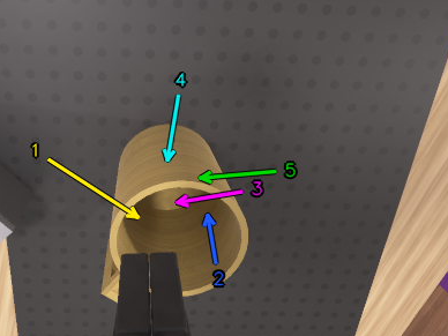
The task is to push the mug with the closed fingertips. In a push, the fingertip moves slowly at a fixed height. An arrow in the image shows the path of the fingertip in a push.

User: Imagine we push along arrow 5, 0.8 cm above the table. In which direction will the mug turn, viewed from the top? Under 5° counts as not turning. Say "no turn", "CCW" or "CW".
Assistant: no turn
